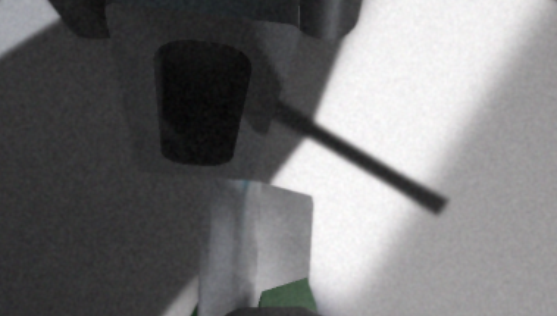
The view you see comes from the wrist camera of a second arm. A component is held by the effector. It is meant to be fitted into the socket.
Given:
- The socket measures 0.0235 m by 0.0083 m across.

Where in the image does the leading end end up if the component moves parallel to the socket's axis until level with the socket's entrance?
[266, 124]
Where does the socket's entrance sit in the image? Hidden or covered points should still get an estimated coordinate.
[200, 116]
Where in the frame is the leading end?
[267, 188]
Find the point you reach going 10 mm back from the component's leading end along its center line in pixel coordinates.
[262, 286]
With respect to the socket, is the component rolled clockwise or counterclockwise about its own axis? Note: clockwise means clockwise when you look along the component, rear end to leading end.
counterclockwise
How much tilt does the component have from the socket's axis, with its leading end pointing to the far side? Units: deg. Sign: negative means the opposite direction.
-19.0
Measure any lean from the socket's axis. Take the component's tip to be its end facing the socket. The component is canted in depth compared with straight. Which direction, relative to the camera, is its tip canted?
Toward the camera
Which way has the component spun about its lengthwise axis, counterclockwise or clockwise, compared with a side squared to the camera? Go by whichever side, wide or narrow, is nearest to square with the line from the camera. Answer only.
counterclockwise
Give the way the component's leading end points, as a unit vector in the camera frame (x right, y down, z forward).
[0.06, -1.00, -0.08]
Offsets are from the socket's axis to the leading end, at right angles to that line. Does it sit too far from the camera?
Yes.
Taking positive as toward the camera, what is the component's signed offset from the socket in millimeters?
-1.1 mm
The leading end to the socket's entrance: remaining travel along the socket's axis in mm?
7.2 mm
